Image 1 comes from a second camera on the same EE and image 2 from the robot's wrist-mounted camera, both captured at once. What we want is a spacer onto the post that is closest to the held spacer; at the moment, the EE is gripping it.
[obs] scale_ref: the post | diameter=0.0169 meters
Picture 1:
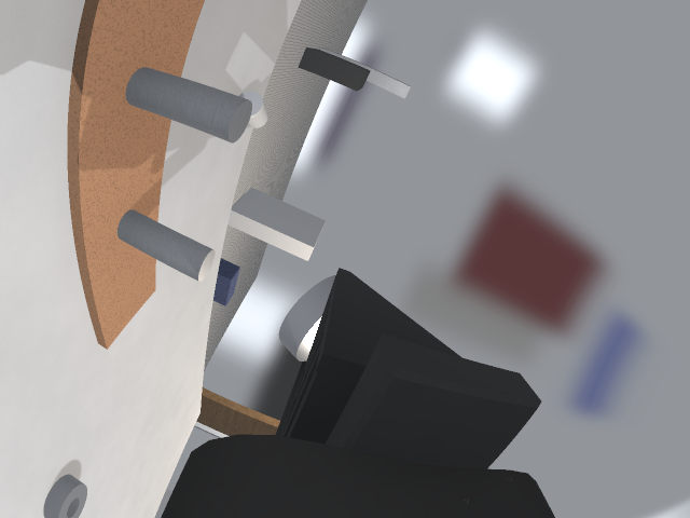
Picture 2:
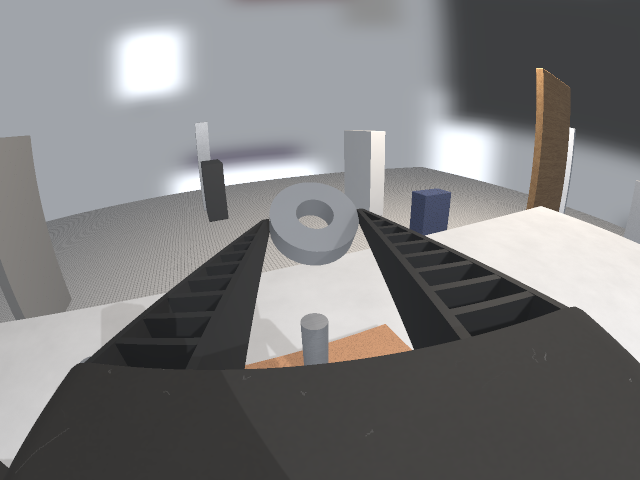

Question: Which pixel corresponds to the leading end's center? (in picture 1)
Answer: (314, 310)

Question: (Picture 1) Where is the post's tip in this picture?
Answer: (206, 265)

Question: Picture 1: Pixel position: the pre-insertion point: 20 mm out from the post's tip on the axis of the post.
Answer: (243, 283)

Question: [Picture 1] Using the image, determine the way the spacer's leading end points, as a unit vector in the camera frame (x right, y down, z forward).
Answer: [-0.70, -0.60, 0.40]

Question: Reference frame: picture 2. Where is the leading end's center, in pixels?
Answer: (311, 229)

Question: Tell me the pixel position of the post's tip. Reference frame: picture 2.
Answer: (314, 321)

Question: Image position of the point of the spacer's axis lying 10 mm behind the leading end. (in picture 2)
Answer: (314, 217)

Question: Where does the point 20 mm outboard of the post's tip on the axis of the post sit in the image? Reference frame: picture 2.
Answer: (313, 293)

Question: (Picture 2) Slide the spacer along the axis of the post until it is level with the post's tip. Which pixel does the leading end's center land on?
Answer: (315, 314)

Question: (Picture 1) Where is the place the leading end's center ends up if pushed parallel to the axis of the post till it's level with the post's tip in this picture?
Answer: (211, 263)

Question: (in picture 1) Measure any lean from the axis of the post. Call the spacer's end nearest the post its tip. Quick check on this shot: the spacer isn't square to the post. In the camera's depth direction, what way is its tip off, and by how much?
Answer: Away from the camera, 28°

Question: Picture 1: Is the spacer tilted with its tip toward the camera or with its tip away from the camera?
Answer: It's tilted 28° with its tip away from the camera.

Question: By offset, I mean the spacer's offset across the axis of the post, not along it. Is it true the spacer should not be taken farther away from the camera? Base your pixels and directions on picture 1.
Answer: Yes

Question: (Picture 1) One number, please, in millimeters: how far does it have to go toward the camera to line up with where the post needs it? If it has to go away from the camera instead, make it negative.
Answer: +6 mm

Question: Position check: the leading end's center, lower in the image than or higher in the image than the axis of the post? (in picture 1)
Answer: Higher

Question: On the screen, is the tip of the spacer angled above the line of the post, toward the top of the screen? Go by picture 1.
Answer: Yes

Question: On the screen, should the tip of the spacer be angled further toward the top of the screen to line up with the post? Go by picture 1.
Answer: No

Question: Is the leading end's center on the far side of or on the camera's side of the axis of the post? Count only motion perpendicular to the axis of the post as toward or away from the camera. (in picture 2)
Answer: Far side

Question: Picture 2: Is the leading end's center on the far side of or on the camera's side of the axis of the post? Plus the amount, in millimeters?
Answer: Far side, 7 mm

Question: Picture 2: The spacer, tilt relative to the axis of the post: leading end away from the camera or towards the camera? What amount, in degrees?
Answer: Away, 33 degrees

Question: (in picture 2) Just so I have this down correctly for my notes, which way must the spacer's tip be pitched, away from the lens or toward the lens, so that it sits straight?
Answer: Toward
